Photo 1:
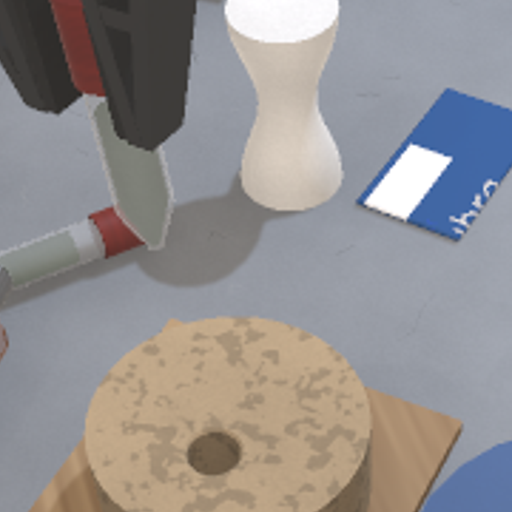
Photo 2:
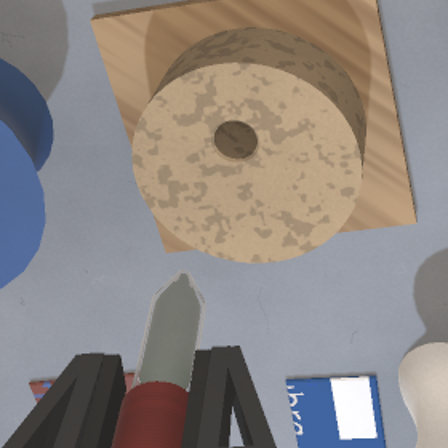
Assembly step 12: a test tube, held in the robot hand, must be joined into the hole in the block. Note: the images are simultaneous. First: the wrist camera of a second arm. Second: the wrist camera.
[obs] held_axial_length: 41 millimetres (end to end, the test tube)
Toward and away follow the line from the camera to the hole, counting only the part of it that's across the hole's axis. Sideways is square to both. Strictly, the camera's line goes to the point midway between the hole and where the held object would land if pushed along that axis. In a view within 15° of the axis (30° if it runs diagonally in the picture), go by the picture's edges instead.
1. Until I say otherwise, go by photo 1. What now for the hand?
Swing the test tube's back end 4.0 degrees right and 5.0 degrees toward the camera, pivoting on its leading end. Shift the test tube 3.9 mm right and 2.1 mm away from the camera. Then guide it straight in.
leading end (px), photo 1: (155, 246)
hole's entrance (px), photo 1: (213, 451)
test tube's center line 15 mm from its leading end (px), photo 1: (133, 159)
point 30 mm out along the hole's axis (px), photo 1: (196, 333)
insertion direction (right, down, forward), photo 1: [0.01, 0.58, 0.81]
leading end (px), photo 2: (184, 274)
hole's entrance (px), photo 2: (235, 141)
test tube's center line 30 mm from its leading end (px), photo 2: (157, 419)
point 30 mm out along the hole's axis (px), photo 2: (206, 220)
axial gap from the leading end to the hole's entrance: 51.4 mm
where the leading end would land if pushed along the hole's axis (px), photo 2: (239, 123)
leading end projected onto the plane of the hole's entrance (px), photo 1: (192, 464)
